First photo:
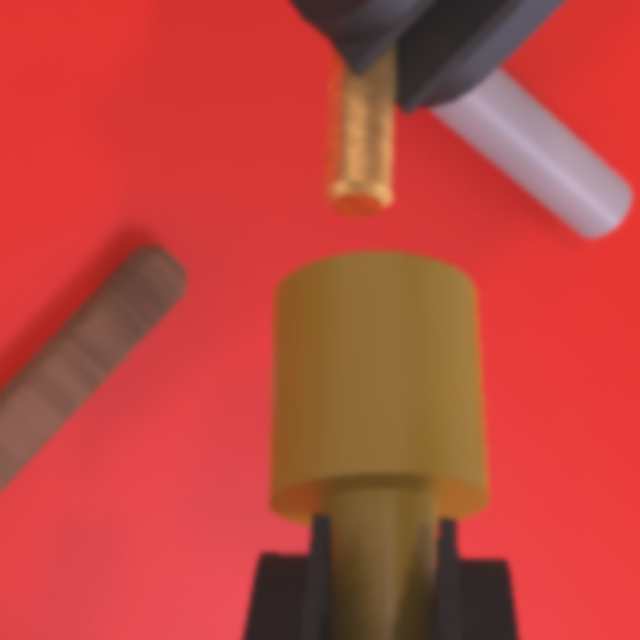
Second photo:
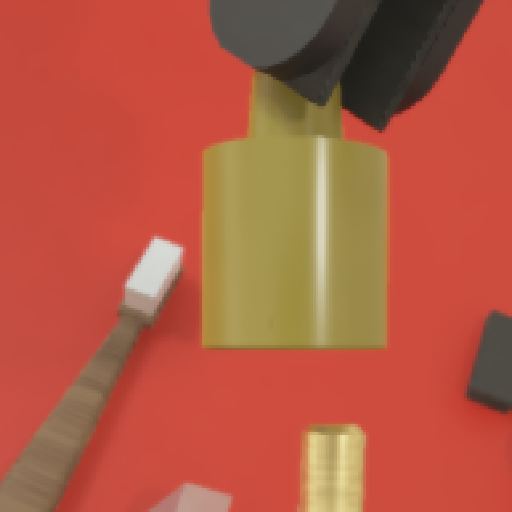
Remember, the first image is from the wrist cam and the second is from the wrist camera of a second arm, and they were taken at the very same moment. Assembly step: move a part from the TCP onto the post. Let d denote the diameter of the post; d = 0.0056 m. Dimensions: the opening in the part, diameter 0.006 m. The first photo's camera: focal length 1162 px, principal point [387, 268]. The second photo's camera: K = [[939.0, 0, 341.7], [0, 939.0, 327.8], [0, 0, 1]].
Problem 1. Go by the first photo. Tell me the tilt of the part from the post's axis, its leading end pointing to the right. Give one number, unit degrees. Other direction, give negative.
-3
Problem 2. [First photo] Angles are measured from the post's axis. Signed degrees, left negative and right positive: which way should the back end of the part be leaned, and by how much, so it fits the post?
-3°
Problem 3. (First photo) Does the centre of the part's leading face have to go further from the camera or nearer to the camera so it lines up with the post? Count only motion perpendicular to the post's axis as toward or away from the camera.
nearer
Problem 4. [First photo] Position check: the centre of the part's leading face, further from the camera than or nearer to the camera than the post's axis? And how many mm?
3 mm further
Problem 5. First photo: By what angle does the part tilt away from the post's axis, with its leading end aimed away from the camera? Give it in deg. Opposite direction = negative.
0
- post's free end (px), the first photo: [357, 205]
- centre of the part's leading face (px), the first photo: [375, 295]
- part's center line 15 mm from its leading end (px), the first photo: [378, 476]
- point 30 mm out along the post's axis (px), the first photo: [341, 583]
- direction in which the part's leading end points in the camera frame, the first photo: [-0.02, -0.89, 0.45]
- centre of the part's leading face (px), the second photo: [295, 350]
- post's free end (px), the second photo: [333, 424]
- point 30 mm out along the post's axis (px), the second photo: [342, 87]
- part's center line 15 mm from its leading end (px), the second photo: [295, 180]
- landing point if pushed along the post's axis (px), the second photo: [292, 423]
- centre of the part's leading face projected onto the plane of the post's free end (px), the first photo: [377, 225]
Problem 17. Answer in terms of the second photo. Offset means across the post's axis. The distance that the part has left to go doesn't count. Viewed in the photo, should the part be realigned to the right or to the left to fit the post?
Right
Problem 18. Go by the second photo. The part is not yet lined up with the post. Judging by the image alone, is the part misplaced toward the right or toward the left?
Toward the left
